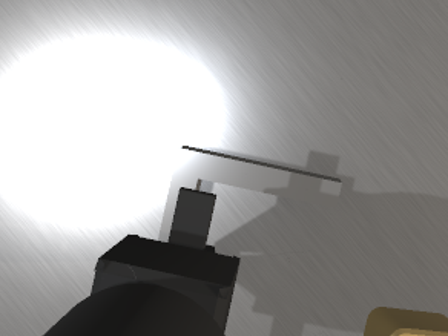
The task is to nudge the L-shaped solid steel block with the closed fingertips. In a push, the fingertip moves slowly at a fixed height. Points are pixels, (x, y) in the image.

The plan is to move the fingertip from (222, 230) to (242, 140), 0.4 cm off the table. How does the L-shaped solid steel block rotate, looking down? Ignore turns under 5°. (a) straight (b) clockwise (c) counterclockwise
a
